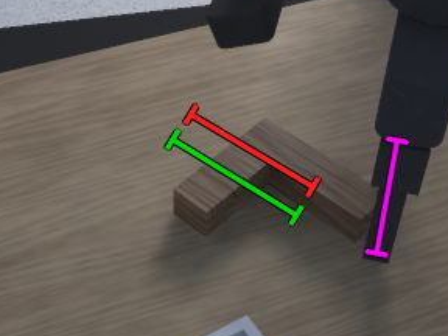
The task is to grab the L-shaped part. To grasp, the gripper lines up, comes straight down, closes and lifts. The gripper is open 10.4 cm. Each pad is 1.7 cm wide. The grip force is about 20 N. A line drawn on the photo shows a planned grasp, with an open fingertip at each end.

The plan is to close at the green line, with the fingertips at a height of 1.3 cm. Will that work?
Yes
